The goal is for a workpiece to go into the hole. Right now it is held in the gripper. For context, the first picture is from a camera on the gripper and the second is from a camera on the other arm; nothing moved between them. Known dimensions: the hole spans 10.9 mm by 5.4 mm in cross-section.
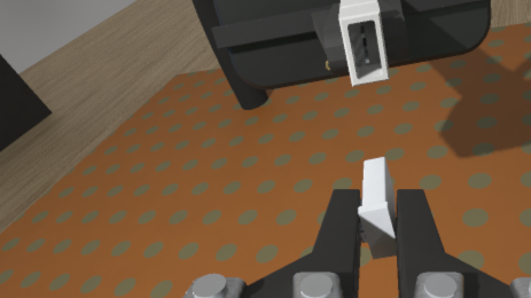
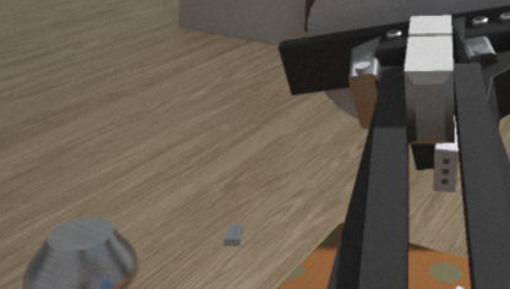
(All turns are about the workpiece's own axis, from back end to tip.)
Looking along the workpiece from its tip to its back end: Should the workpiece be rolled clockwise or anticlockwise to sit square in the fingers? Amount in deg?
anticlockwise, 13 degrees
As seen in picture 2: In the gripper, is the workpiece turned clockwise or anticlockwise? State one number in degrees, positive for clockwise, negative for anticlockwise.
13
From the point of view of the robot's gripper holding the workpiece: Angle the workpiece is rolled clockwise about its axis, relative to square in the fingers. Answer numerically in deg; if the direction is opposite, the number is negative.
-13
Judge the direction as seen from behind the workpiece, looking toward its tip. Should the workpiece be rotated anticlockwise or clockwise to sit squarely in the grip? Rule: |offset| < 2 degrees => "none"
clockwise
